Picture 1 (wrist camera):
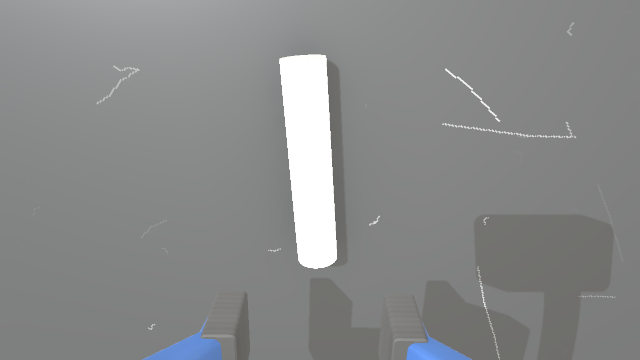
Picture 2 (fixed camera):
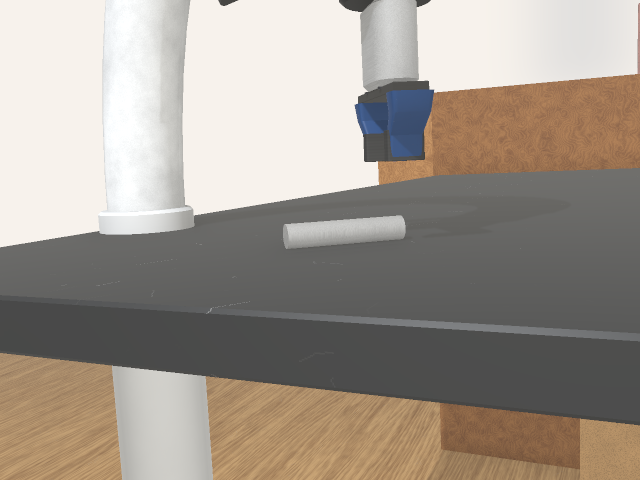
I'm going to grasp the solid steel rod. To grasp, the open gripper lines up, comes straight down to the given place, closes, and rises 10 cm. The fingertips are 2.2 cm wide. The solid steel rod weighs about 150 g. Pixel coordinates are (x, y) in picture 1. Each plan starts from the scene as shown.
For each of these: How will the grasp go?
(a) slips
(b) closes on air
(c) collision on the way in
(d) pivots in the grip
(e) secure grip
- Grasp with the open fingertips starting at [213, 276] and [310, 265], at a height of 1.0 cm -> c
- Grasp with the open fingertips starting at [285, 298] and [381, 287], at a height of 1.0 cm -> b
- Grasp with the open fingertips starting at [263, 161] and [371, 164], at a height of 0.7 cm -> e
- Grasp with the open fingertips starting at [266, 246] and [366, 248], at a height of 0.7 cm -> e
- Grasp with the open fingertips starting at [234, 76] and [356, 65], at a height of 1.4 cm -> a
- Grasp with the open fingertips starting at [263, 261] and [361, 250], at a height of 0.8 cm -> e
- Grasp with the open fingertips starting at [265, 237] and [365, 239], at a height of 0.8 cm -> e
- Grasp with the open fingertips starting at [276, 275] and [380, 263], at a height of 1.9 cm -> b
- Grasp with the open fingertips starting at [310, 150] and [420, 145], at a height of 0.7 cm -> c
